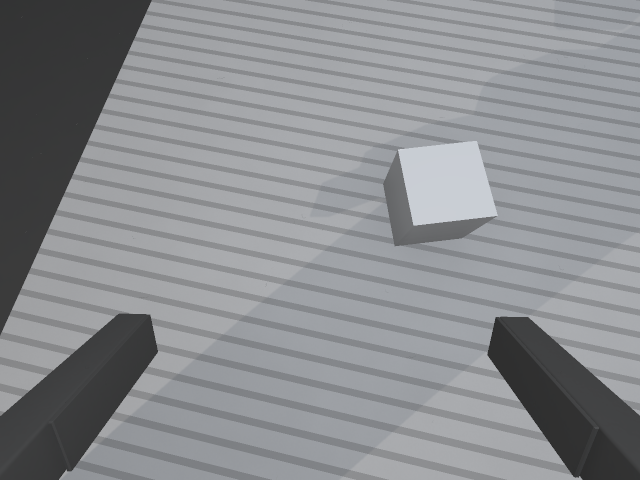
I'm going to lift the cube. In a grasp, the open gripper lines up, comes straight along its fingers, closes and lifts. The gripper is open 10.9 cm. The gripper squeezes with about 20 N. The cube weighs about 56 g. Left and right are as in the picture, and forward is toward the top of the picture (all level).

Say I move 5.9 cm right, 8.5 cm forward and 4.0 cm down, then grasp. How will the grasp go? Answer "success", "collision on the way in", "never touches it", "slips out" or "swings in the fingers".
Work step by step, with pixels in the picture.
Open fingertips: (330, 160) and (543, 161)
Their height above the table: 3.2 cm
Way in: clear.
The fingers overlap it by 1.4 cm from their tips.
Width at the pads: 4.1 cm
Once gripped, the pads press on it about 5° from head-on.
Weight: about 56 g
Center of mass: (432, 197)
The pads can hold that.
Answer: success
